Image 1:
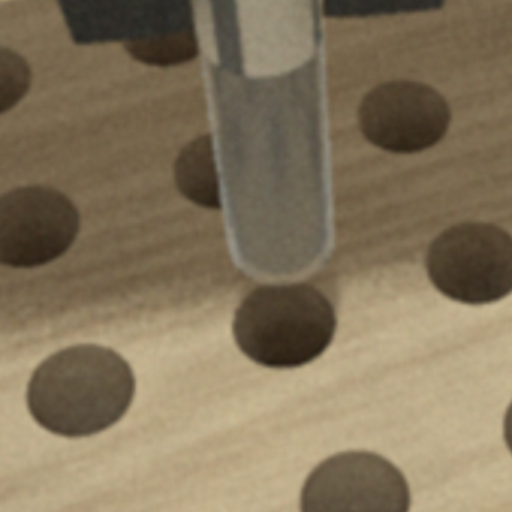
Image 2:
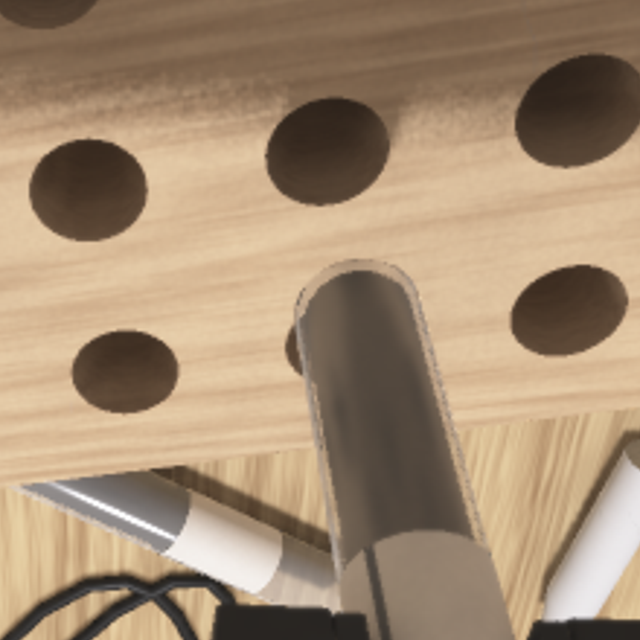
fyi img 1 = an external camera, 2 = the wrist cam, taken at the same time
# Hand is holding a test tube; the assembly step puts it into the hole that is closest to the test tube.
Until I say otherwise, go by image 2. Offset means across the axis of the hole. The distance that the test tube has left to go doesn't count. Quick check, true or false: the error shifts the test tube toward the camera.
False
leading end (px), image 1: [282, 245]
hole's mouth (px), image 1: [284, 324]
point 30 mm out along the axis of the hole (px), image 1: [269, 181]
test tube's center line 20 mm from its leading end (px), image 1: [271, 136]
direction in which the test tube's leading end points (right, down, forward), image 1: [-0.06, 0.58, 0.81]
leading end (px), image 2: [354, 304]
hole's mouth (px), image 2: [327, 153]
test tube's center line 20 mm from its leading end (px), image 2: [385, 442]
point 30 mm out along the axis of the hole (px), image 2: [365, 324]
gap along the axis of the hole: 22.3 mm
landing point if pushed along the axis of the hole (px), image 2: [327, 181]
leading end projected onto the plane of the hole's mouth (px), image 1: [292, 346]
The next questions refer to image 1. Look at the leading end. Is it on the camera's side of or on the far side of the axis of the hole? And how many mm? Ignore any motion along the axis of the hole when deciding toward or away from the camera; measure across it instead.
3.4 mm to the camera's side
